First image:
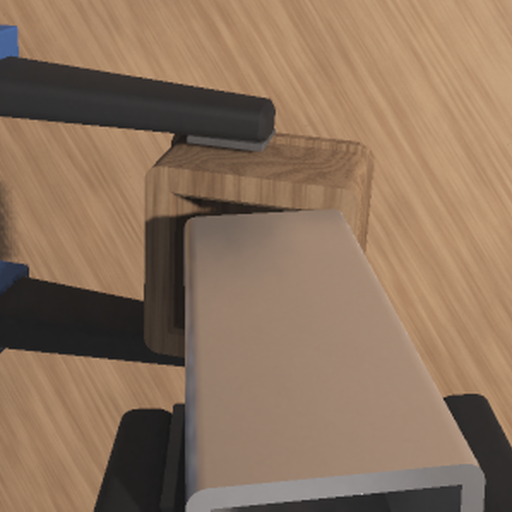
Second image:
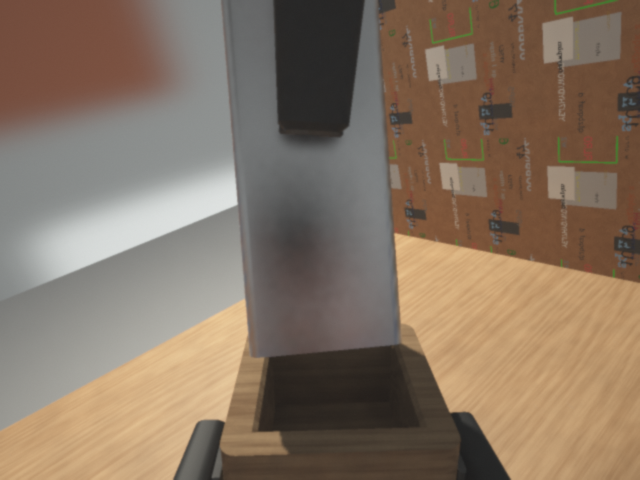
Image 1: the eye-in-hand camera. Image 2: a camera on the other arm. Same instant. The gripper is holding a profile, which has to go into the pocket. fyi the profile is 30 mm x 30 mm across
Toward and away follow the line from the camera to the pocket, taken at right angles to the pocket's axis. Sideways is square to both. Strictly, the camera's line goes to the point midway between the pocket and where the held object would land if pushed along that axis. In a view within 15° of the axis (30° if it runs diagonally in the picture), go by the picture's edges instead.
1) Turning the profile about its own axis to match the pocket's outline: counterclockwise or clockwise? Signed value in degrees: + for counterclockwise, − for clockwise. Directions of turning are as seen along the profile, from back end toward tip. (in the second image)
-4
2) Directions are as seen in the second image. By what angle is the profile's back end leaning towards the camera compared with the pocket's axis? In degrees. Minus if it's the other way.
-17
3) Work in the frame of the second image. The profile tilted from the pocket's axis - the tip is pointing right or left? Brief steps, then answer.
Tip at (321, 332)
30 mm back along its center line: (311, 199)
If it were straight, that would be at (319, 202)
The difference has a component of 8.8 px left
At about 4.7 px/mm, that's 8.8 / 4.7 = 1.9 mm
Its back end leans asin(1.9 / 30) = 4° that way, so its tip points right
Answer: Right
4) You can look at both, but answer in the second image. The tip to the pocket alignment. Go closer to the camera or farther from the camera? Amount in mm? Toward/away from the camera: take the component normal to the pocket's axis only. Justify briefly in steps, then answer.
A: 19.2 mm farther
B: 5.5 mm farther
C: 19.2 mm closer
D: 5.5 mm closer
The second image: tip at (321, 332), pocket at (334, 375)
The first image: tip at (266, 286), pocket at (245, 276)
Let g be the gap along the axis, d the offset away from the second image's camera, and s the offset to the right in the second image
s ≈ -2.8 mm
In the second image it looks 9.1 mm out along the axis: 0.81 g + 0.59 d + 0.01 s = 9.1
In the first image it looks 4.4 mm across the axis (right is positive): 0.95 d + 0.3 s = 4.4
Solving: g = 7.3 mm, d = 5.5 mm
Answer: D
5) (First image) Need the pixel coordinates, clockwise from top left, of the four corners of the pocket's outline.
(174, 197), (325, 216), (314, 352), (172, 330)
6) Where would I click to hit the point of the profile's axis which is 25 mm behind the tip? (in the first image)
(283, 361)
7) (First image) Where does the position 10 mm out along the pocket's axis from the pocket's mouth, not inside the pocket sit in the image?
(233, 301)
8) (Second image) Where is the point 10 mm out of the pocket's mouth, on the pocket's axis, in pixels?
(334, 335)
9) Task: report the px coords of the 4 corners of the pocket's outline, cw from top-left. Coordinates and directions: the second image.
(271, 339), (392, 336), (421, 423), (257, 428)
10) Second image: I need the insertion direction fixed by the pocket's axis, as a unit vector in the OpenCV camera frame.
[0.02, 0.95, 0.33]
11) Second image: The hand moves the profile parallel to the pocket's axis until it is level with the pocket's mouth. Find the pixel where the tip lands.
(322, 360)
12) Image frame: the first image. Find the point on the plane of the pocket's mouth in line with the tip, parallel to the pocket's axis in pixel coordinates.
(273, 268)
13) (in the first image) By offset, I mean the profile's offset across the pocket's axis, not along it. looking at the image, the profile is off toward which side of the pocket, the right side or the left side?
the right side
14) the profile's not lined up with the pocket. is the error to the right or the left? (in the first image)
to the right
